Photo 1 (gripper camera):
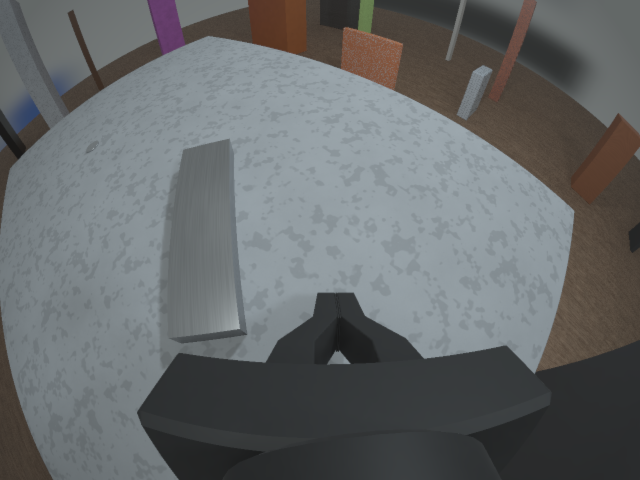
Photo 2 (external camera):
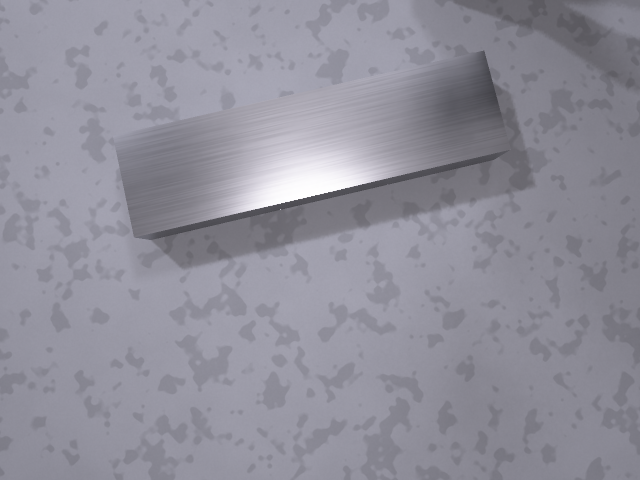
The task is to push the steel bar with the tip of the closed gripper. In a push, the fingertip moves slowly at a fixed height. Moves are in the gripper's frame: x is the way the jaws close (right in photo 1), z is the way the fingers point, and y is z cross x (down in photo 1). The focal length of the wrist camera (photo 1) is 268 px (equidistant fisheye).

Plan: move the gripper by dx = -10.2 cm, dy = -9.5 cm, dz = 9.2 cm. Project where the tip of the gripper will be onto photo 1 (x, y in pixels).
[212, 151]

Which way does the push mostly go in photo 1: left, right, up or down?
up

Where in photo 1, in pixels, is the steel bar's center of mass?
[203, 223]

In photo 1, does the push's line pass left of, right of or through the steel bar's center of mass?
Right of it

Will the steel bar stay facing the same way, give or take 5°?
No.
